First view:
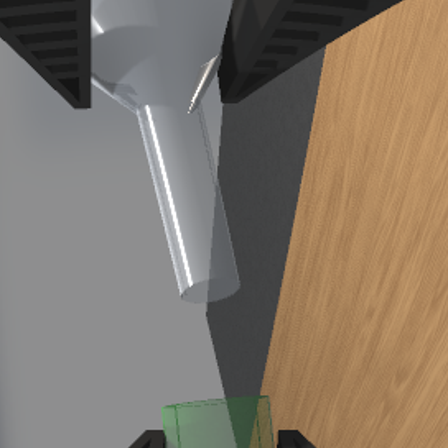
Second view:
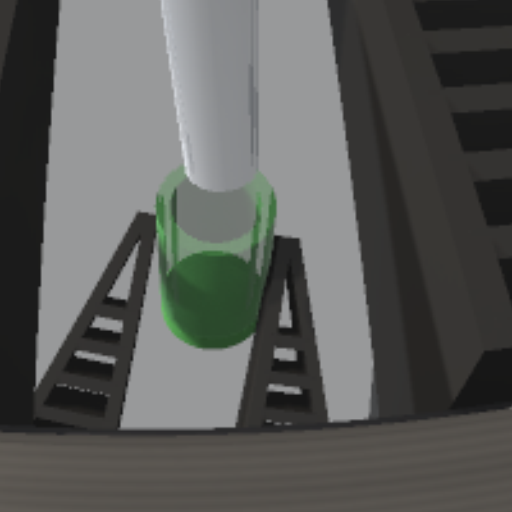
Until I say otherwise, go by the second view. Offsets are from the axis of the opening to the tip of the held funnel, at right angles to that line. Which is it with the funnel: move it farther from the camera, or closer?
Move it farther from the camera, 6.1 mm.
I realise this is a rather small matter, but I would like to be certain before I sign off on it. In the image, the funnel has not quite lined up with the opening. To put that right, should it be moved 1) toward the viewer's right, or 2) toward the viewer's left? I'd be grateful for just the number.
2
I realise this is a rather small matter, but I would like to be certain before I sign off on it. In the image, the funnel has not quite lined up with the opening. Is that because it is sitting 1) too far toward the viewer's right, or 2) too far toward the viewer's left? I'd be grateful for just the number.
1
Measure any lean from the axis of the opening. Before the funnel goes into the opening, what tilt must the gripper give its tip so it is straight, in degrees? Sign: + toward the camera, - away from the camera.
-10°
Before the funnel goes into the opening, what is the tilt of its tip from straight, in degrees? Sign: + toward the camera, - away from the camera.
+10°
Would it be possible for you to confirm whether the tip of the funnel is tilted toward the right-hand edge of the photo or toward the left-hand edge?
It is tilted toward the right-hand edge.
